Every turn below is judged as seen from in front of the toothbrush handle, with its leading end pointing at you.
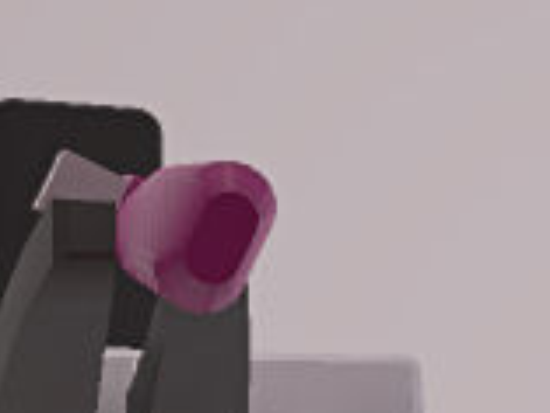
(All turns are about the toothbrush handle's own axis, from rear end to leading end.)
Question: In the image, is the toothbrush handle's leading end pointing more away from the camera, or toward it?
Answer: Toward

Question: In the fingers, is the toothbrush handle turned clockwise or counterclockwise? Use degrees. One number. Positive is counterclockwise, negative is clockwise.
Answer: -24.1
